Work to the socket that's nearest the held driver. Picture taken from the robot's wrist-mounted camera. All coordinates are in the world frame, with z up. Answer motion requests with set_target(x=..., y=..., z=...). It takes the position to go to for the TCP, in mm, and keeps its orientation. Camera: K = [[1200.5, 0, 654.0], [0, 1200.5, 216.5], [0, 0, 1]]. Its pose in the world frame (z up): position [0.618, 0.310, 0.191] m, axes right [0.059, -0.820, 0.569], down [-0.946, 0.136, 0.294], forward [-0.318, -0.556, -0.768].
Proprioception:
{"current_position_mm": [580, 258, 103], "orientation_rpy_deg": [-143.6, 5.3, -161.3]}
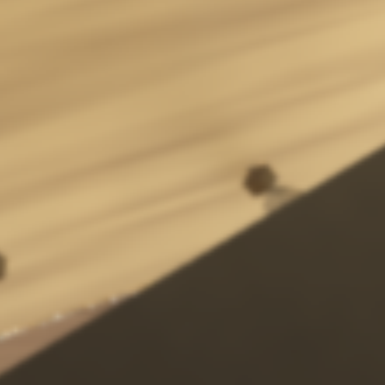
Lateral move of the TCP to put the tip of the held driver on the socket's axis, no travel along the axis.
set_target(x=581, y=258, z=103)
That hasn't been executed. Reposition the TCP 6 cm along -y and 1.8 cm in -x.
set_target(x=562, y=198, z=103)
